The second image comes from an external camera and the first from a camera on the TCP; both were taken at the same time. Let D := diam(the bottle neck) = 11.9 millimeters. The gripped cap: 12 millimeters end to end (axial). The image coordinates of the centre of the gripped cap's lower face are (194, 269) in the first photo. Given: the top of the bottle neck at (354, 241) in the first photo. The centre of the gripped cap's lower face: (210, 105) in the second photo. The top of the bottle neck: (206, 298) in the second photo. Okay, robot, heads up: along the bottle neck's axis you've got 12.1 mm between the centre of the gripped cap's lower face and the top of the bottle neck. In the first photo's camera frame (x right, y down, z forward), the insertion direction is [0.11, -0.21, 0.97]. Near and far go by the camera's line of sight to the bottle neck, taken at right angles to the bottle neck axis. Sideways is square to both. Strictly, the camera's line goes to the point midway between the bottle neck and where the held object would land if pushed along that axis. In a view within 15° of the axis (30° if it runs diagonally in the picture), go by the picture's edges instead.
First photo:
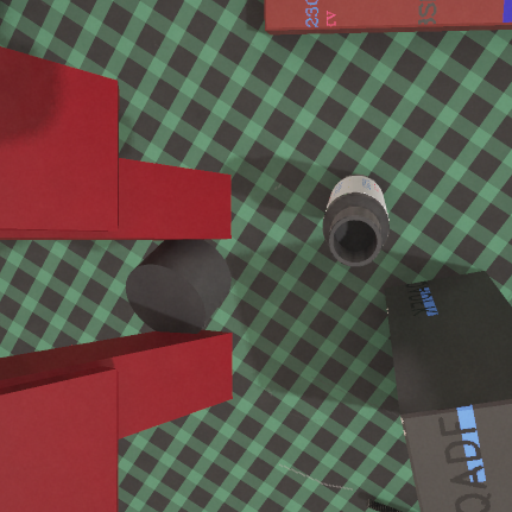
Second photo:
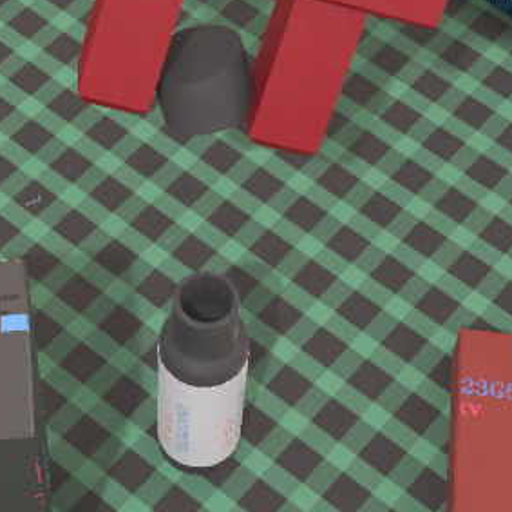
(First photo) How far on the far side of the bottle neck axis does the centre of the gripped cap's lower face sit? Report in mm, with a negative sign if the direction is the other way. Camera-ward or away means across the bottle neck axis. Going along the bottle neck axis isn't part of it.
19

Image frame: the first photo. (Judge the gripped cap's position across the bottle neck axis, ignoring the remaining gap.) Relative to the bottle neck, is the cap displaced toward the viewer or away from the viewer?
Away from the viewer

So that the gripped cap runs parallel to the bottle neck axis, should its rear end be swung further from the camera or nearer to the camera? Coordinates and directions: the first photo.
Nearer

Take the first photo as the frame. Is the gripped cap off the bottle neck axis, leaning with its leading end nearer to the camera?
Yes
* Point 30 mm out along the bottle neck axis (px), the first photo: (352, 285)
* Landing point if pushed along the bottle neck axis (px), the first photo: (210, 254)
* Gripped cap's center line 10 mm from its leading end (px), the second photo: (196, 60)

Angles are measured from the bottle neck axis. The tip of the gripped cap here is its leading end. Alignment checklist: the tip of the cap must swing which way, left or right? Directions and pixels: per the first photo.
left
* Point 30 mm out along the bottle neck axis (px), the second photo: (212, 200)
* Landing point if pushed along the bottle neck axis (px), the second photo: (208, 146)
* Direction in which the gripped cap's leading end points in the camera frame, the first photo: [0.33, -0.47, 0.82]
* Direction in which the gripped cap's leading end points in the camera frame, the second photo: [0.24, 0.72, 0.65]
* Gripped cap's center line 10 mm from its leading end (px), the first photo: (169, 297)

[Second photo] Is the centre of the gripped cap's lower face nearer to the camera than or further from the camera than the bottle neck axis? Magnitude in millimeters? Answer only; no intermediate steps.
33 mm further
